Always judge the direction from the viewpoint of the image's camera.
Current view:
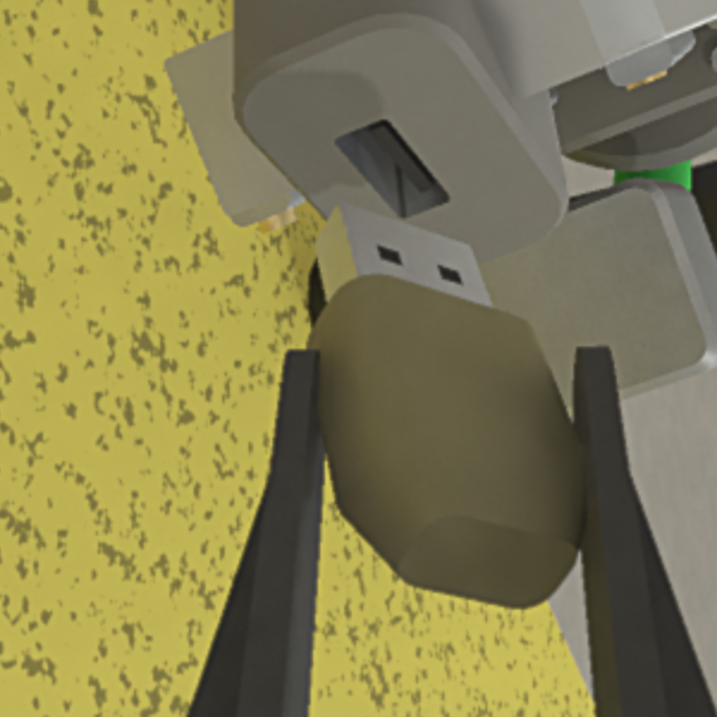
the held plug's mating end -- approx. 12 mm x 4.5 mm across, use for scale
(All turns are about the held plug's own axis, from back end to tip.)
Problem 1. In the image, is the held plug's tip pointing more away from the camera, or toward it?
Away
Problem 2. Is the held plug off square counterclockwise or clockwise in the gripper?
Clockwise
